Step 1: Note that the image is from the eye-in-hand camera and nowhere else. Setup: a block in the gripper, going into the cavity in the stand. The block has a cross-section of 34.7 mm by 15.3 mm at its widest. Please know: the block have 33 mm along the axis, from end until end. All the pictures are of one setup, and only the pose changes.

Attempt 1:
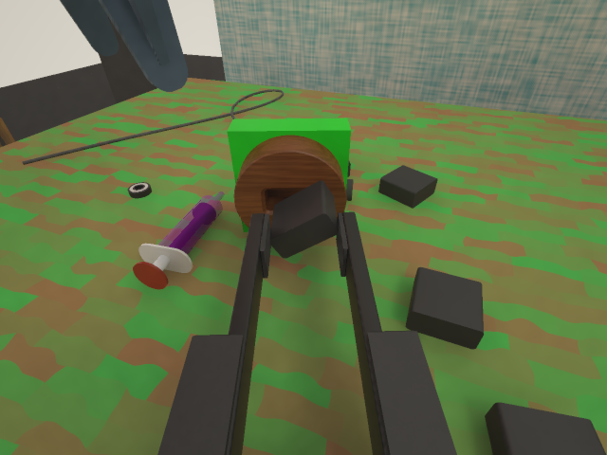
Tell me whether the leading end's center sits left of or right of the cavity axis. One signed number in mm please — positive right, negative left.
5.7
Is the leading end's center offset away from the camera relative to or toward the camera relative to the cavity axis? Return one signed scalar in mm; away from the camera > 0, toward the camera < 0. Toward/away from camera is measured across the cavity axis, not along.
-1.3
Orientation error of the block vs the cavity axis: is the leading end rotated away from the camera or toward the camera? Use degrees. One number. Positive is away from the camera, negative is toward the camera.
1
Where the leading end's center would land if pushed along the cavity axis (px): [303, 200]

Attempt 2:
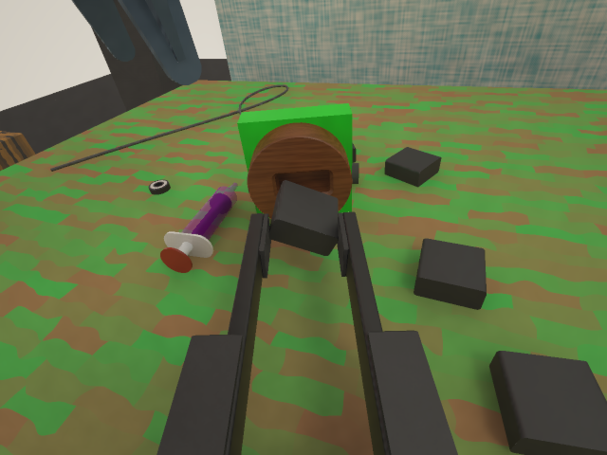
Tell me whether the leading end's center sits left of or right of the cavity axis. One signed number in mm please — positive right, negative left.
2.2
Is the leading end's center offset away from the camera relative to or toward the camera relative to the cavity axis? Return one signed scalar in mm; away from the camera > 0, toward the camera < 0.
-2.9
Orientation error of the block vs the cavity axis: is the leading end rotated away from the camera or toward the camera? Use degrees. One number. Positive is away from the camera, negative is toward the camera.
-4
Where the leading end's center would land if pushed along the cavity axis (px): [306, 181]

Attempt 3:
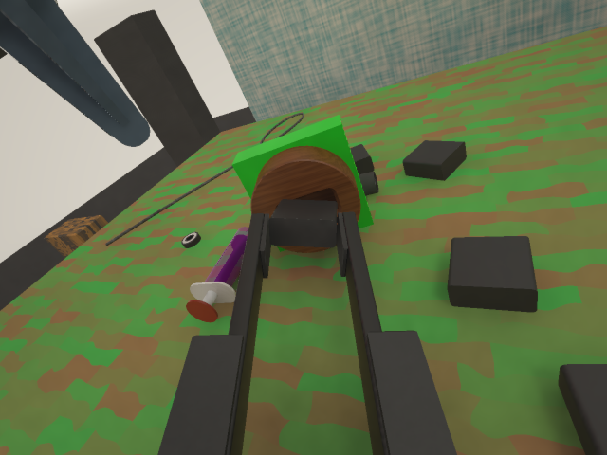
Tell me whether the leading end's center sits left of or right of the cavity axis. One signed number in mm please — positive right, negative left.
0.0
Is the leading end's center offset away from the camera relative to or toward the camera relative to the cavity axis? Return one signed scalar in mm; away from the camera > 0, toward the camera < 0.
-0.1
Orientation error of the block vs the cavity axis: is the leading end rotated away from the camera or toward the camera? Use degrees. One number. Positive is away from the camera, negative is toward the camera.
14
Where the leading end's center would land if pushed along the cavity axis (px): [308, 209]
